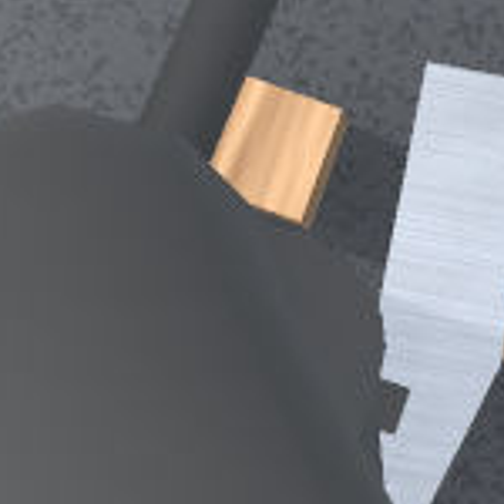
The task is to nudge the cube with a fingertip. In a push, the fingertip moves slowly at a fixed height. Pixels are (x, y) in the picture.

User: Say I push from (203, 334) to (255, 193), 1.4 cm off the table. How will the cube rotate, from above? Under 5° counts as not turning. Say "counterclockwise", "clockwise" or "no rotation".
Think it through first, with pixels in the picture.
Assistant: In the picture, it goes mostly up.
The center of mass is at (270, 151).
The push's line passes through the center of mass.
Pushing up, through the center of mass, slides it with almost no turn.
Answer: no rotation
